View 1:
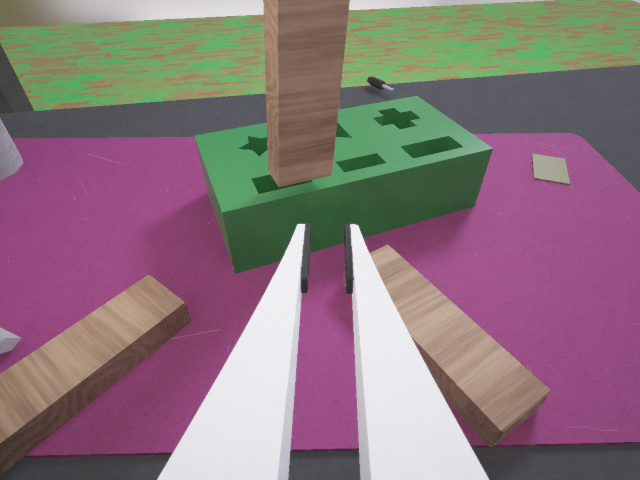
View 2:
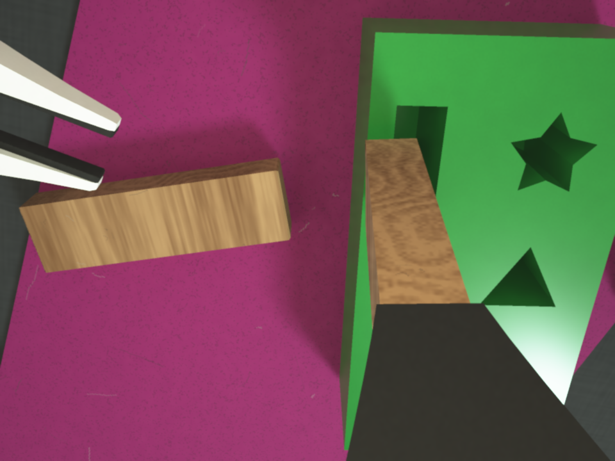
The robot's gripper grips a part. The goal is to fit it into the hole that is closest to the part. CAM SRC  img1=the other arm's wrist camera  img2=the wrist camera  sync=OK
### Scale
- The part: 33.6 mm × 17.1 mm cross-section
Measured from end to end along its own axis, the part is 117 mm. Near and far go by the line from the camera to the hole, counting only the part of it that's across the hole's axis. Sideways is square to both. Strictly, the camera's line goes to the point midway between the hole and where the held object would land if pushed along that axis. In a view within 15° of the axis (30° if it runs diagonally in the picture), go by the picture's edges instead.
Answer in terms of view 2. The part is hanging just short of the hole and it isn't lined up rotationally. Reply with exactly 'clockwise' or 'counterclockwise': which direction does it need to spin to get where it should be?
clockwise
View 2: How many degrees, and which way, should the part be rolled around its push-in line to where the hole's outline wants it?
4° clockwise.
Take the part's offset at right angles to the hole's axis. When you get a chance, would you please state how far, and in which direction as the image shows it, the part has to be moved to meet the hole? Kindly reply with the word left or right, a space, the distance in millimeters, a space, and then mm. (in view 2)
right 12.9 mm
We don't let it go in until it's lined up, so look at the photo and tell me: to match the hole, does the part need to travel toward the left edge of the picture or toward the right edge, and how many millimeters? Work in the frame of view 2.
Toward the right edge, 12.9 mm
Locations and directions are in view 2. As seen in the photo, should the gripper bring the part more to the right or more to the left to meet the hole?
It should bring it more to the right.
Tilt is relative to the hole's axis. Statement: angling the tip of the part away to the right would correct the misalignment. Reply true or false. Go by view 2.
false
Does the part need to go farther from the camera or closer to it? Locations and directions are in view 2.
Closer to the camera, by 3.1 mm.
